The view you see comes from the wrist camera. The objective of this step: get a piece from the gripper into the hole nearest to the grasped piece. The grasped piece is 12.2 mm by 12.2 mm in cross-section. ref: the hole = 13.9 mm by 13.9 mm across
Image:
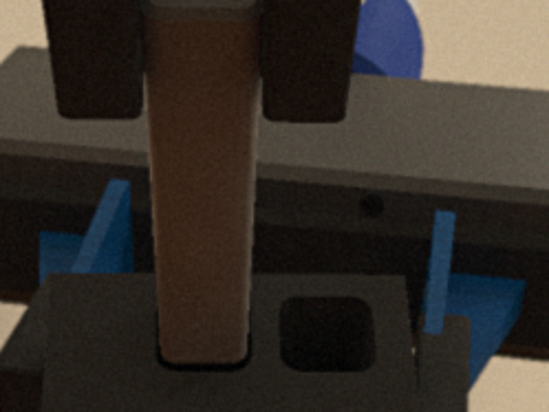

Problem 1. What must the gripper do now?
It's lined up and straight, so guide it straight in.
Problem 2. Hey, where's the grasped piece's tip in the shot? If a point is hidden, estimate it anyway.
[203, 332]
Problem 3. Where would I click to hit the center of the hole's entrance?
[203, 332]
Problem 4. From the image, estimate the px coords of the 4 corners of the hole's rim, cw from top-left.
[156, 294], [250, 295], [252, 372], [154, 371]
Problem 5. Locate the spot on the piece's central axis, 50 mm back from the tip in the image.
[202, 25]
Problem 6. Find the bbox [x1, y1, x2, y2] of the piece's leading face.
[166, 303, 240, 361]
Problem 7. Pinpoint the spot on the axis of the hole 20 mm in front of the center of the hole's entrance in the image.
[203, 233]
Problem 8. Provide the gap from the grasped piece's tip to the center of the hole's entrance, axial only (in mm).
0.2 mm
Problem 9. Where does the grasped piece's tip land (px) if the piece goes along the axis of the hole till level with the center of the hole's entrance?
[203, 332]
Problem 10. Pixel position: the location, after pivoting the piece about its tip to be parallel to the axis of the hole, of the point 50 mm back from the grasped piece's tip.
[202, 25]
